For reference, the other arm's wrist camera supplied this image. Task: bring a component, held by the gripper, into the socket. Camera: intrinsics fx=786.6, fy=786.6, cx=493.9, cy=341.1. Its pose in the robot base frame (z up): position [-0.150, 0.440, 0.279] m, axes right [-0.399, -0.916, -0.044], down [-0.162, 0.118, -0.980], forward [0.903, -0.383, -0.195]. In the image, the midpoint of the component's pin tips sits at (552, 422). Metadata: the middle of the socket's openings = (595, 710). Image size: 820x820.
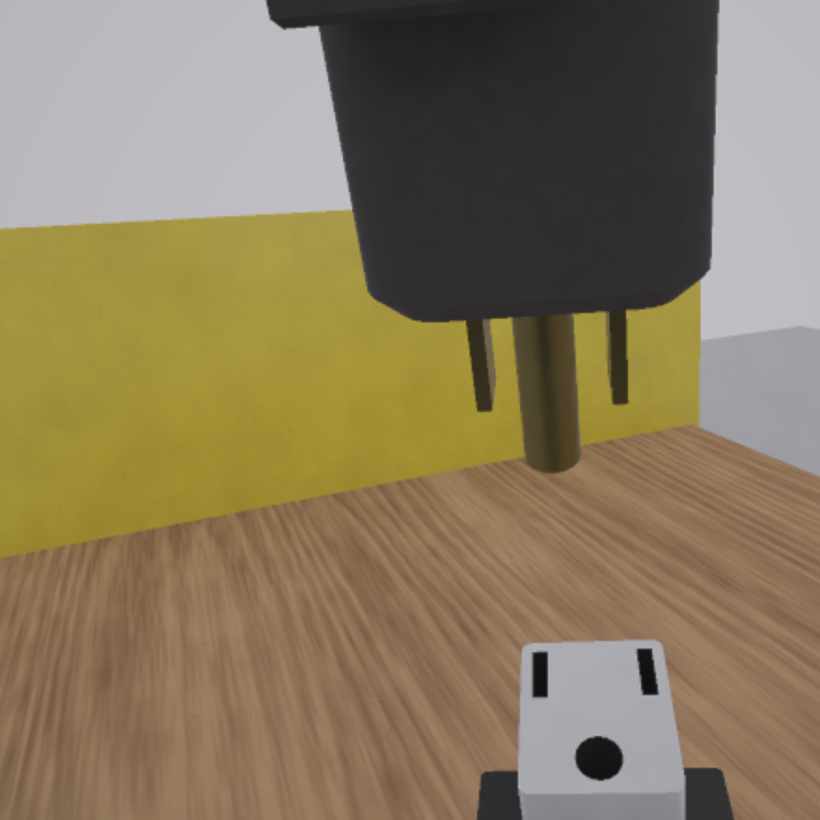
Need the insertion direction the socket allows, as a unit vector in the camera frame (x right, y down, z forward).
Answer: [0.10, 0.89, 0.44]
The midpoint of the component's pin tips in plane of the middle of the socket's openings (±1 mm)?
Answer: no
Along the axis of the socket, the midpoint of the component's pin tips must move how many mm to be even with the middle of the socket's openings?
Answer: 38.7 mm
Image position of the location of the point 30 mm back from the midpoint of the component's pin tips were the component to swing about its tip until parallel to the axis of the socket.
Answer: (524, 83)
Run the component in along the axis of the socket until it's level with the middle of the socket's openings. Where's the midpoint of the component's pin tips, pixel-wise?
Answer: (576, 710)
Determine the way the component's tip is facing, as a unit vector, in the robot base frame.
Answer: [0.23, -0.16, -0.96]
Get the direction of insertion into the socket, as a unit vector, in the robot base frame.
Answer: [0.21, -0.16, -0.96]
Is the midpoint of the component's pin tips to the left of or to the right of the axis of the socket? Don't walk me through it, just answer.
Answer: left
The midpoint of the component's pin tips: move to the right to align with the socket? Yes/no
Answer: yes
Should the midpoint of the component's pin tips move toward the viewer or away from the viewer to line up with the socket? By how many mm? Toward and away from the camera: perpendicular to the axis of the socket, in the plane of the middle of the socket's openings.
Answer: 0.0 mm
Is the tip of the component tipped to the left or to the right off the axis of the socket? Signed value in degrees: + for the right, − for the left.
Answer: 0
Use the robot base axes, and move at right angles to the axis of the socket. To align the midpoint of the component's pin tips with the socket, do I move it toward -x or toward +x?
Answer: -x
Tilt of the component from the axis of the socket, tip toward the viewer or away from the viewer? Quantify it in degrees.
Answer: away, 1°
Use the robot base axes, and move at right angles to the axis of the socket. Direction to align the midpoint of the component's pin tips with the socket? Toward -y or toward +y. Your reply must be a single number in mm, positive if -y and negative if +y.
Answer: +1.9
